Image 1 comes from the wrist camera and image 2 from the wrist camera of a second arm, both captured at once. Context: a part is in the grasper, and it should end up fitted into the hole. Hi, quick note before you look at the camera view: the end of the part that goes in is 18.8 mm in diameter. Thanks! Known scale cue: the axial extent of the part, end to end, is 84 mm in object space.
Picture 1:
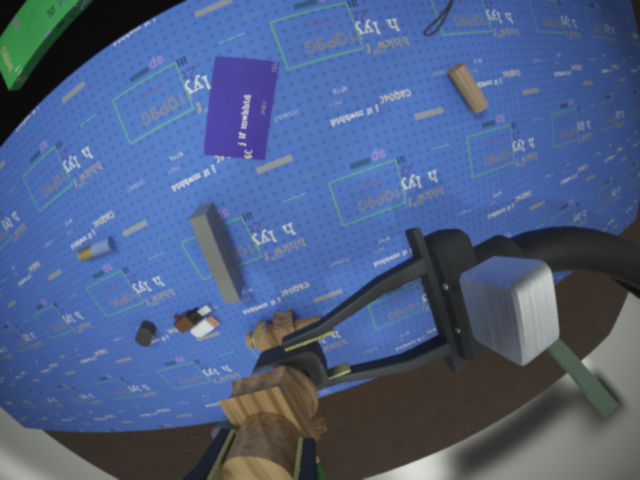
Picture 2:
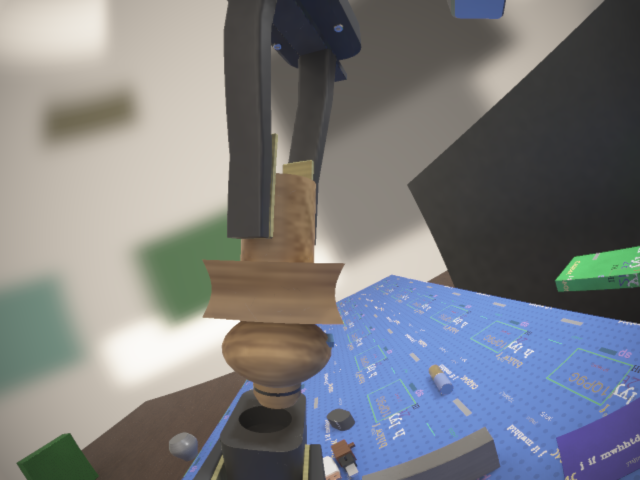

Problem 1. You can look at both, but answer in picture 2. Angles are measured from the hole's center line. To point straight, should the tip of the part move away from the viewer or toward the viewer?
away
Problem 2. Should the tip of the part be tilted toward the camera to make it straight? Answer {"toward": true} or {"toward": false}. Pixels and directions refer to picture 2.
{"toward": false}
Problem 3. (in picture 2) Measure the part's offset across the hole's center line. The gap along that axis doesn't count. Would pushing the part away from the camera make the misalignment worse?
Yes
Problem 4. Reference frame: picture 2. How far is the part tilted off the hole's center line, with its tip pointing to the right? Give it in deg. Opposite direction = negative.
-1
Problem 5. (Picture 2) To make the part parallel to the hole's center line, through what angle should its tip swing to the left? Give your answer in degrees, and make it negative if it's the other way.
-1
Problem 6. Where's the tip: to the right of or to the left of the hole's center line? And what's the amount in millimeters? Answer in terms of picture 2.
Right, 5.4 mm
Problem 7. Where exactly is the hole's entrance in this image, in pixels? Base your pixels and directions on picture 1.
(293, 379)
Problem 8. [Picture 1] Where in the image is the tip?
(285, 379)
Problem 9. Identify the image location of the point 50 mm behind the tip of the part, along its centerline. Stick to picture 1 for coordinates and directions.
(271, 428)
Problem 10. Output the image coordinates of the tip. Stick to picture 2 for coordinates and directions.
(277, 400)
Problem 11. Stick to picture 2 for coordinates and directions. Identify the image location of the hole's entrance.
(265, 418)
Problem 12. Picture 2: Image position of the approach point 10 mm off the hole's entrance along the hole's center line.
(263, 397)
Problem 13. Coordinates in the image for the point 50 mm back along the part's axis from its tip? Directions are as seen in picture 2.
(277, 275)
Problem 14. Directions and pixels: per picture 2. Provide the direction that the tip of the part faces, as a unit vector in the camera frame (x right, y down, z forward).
[-0.02, 1.00, -0.08]
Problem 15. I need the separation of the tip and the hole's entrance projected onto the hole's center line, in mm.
7.6 mm
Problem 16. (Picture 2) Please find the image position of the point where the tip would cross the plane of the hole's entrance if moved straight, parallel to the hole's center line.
(278, 415)
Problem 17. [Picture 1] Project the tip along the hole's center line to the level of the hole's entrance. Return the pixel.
(286, 374)
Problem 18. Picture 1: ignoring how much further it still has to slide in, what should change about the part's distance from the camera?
make it farther
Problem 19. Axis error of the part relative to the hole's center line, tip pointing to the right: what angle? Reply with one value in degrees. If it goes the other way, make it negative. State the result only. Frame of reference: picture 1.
2
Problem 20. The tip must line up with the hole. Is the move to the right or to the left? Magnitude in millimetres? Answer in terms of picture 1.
Right, 5.0 mm
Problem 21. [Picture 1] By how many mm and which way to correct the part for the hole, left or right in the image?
5.0 mm right
